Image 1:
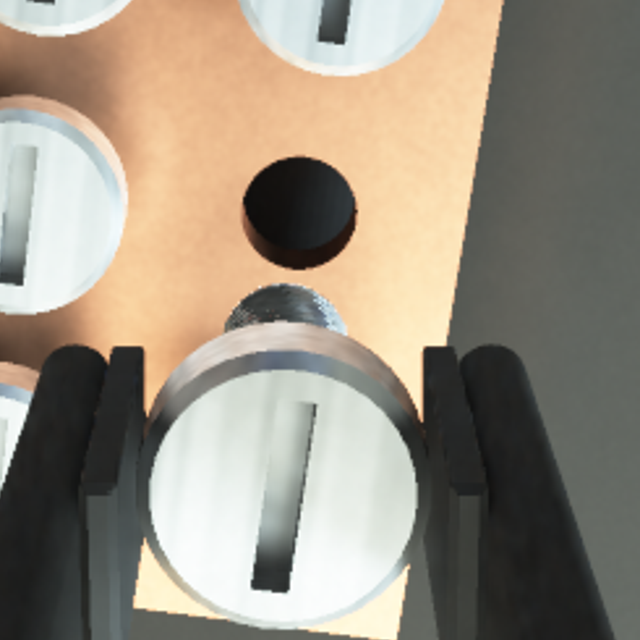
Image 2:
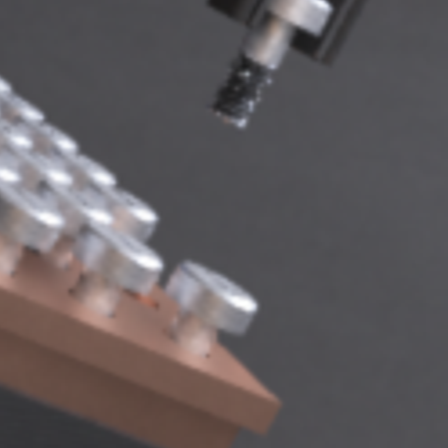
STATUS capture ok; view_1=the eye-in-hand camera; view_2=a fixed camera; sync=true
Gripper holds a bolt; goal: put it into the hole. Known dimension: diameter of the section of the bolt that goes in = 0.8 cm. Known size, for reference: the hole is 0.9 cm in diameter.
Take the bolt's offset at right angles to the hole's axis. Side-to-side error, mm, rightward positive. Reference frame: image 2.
-1.4 mm

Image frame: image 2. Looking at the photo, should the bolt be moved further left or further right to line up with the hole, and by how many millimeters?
Further right, 1.4 mm

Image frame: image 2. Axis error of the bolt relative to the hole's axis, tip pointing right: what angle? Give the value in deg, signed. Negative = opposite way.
0

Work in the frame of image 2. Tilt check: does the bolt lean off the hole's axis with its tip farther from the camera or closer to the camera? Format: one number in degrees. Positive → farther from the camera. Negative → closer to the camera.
0
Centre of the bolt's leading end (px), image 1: [284, 341]
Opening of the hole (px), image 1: [299, 213]
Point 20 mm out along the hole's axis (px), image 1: [300, 282]
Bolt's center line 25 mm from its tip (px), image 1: [283, 482]
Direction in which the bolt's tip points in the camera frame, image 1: [0.00, -0.29, 0.96]
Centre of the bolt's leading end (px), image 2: [224, 118]
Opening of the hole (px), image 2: [138, 295]
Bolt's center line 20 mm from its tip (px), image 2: [276, 22]
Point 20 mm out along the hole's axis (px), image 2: [188, 201]
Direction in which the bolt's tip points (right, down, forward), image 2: [-0.45, 0.89, 0.08]
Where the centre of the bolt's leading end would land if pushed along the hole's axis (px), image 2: [131, 291]
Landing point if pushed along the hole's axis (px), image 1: [284, 203]
